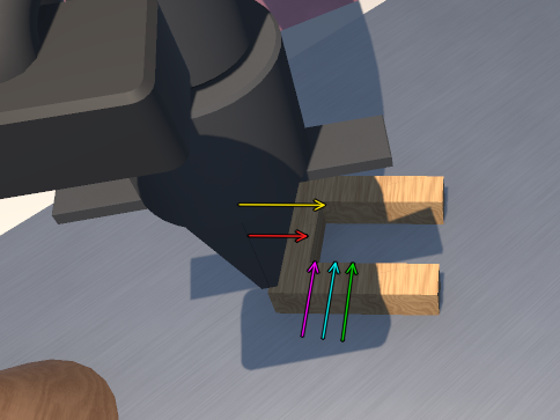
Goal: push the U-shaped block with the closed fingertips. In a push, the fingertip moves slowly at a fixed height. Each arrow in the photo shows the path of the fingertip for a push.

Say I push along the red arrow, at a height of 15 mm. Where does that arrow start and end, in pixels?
From [249, 235] to [306, 236]

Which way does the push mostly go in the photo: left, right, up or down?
right

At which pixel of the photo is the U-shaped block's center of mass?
[350, 242]

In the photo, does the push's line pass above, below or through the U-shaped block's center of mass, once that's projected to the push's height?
Through it

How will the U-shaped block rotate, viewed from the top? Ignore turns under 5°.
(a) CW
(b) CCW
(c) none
c
